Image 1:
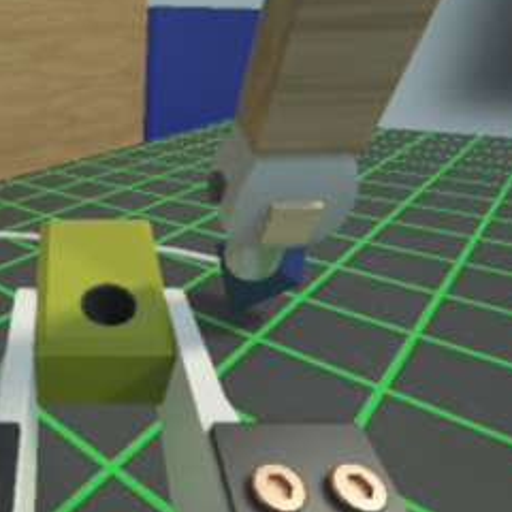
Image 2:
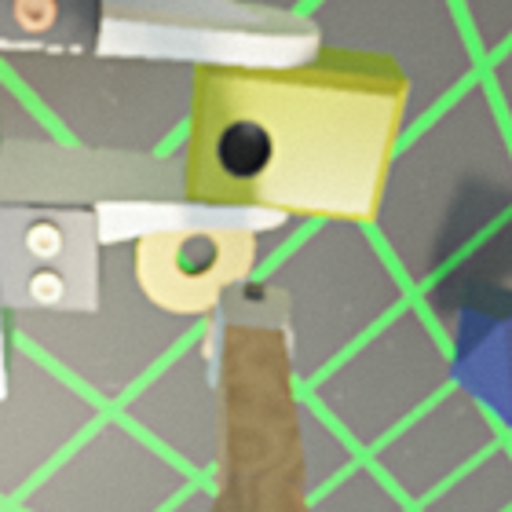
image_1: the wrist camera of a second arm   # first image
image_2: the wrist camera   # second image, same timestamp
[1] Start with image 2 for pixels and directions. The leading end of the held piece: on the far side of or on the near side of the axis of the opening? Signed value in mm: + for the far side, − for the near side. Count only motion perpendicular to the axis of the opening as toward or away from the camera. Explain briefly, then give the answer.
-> Image 2: tip at (244, 295), opening at (245, 150)
Image 1: tip at (248, 264), opening at (108, 303)
Let g be the gap along the axis, d the offset away from image 2's camera, and s the offset to the right in image 2
s ≈ -2.4 mm
In image 2 it looks 21.5 mm out along the axis: 0.34 g + 0.94 d + 0.03 s = 21.5
In image 1 it looks 8.1 mm out along the axis: 0.66 g + 0.28 d + 0.7 s = 8.1
Solving: g = 6.0 mm, d = 20.8 mm
Answer: 20.8

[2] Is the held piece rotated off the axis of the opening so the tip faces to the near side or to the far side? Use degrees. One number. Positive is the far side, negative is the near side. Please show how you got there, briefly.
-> If it were straight, the held piece would be seen about 29° from end-on
It's seen about 27° from end-on
Its rear end leans 29 - 27 = 2° to the near side, so its tip points to the far side
Answer: 2
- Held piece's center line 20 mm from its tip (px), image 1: (291, 144)
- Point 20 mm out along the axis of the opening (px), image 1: (119, 197)
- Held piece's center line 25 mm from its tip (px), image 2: (249, 377)
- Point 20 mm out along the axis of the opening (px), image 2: (251, 205)
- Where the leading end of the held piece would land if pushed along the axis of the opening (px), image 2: (242, 277)
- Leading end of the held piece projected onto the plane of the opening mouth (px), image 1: (237, 292)
